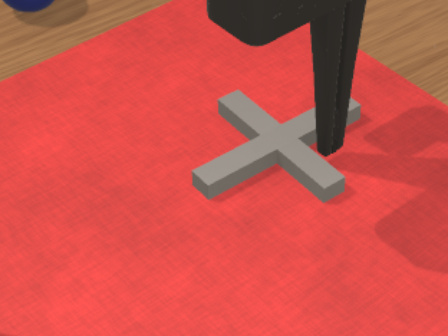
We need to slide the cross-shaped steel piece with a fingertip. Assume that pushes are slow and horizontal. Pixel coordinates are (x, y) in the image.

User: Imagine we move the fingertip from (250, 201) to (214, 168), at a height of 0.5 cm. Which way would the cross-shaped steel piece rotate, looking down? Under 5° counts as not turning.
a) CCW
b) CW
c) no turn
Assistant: b
